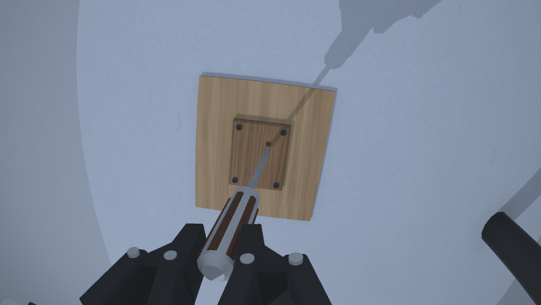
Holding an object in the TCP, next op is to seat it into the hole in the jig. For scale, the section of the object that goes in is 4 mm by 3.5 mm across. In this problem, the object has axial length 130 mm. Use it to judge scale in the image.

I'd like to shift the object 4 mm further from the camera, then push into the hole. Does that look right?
Not yet. That move goes the wrong way. Swing the object's rear end 6° to the right, pivoting on its tip. Twist it 10° clockwise, as seen from its rear end. Shift the object 4 mm nearer to the camera. Then push it straight in.
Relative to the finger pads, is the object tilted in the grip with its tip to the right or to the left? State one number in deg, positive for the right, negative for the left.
+6
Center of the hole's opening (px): (268, 144)
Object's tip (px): (267, 150)
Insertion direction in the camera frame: [0.03, -0.34, 0.94]
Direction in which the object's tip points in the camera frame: [0.14, -0.35, 0.93]
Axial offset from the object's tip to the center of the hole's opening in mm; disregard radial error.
Hard to tell from this far: probably 0 to 21 mm. A closer look would settle it.
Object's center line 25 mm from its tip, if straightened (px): (266, 162)
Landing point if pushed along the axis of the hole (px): (267, 148)
